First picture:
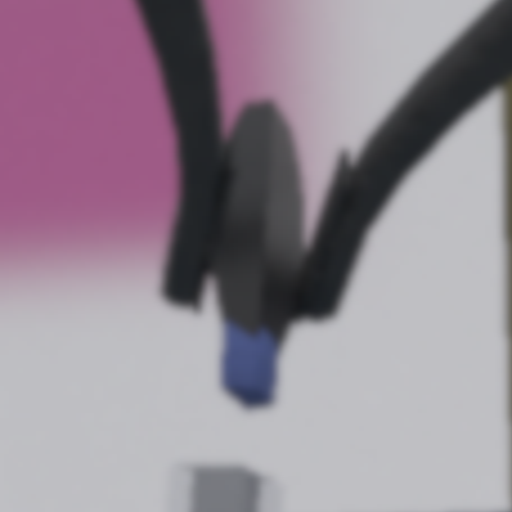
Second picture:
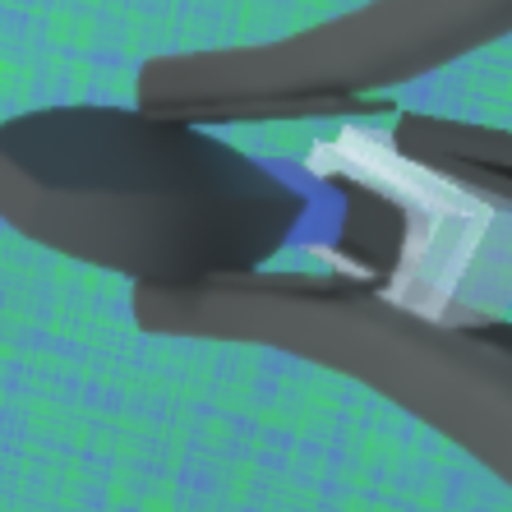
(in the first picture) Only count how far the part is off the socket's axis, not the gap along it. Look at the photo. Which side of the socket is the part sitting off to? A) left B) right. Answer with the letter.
B

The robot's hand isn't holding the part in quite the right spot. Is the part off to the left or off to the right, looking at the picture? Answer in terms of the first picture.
It's off to the right.

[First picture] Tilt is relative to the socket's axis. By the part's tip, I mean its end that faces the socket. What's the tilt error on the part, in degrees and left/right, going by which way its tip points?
2° right

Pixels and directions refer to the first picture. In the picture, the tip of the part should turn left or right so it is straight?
left

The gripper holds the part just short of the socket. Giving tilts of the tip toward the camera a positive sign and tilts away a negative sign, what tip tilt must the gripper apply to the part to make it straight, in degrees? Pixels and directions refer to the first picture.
-8°
